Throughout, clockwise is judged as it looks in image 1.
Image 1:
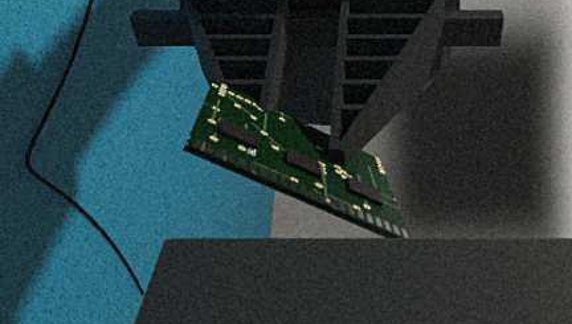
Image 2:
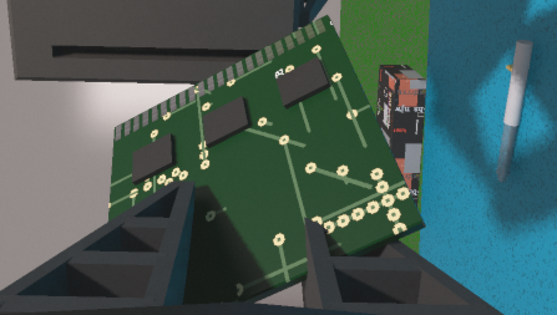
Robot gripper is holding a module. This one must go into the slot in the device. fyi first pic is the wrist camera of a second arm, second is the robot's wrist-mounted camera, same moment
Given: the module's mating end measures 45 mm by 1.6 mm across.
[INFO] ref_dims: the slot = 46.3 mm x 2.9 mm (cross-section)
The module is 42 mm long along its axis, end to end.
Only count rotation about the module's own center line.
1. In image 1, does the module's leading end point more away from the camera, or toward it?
toward
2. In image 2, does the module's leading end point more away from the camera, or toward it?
away
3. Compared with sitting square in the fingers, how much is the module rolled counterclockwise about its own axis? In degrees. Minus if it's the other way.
-30
